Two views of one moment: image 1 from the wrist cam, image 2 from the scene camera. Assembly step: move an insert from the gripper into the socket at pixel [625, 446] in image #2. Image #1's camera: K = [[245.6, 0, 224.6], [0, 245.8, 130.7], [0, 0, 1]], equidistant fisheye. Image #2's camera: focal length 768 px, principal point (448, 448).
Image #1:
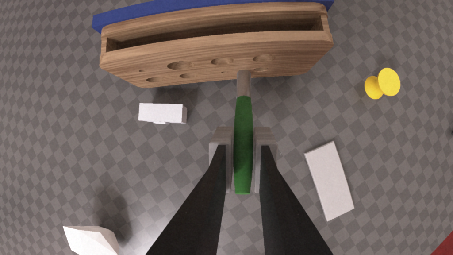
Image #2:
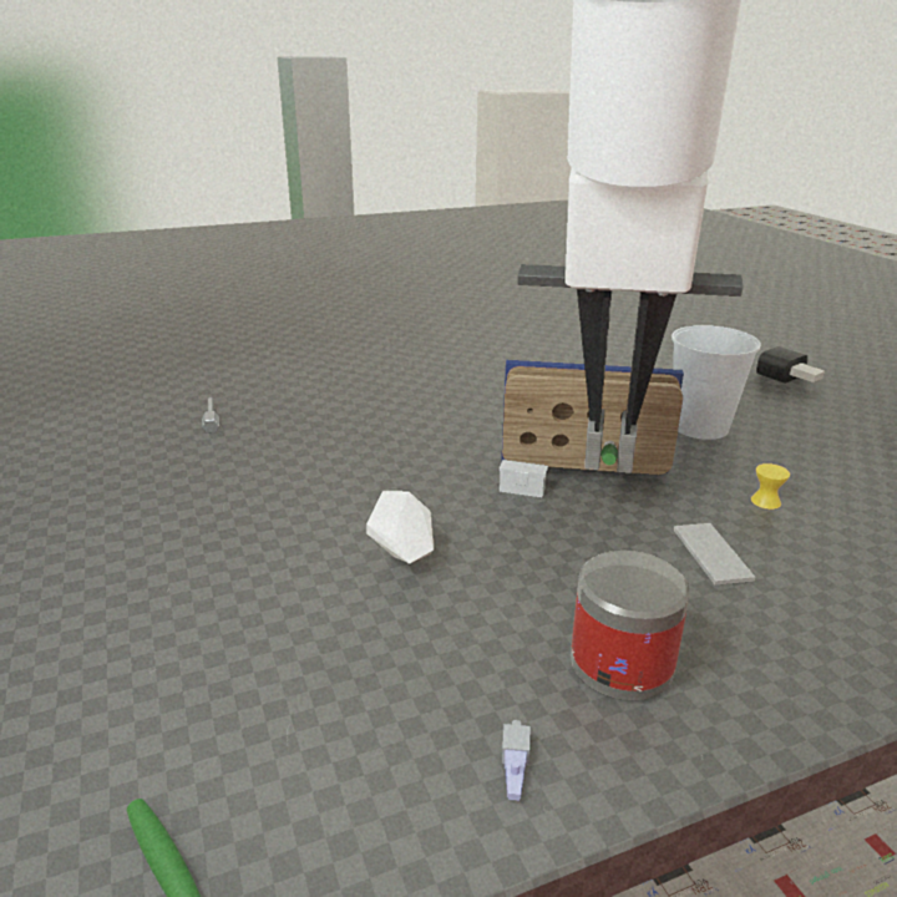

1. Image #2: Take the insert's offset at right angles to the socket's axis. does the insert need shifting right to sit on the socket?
yes

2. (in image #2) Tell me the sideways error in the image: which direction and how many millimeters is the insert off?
Left, 10 mm

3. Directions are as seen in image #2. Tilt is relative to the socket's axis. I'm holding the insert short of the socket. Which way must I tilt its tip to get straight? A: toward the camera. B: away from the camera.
A
